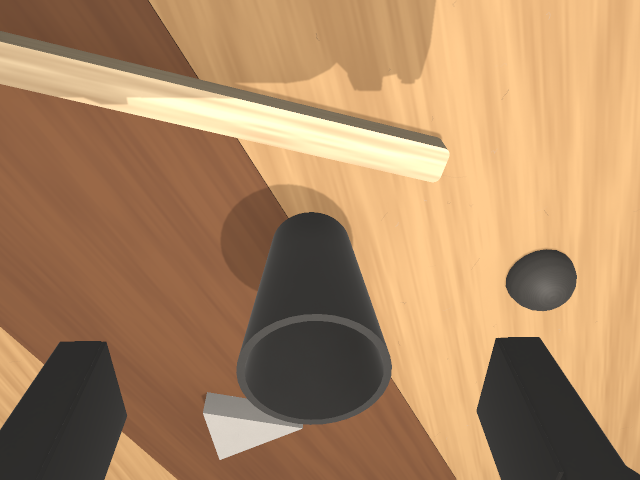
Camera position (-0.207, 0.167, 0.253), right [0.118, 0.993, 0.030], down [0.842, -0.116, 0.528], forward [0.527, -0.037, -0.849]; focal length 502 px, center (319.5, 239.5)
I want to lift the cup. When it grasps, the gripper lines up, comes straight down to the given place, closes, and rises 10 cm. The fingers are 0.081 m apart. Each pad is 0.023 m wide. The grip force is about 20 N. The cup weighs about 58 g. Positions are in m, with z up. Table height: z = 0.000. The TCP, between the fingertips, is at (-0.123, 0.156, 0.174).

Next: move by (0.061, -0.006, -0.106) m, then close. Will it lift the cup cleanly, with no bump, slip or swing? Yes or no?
Yes
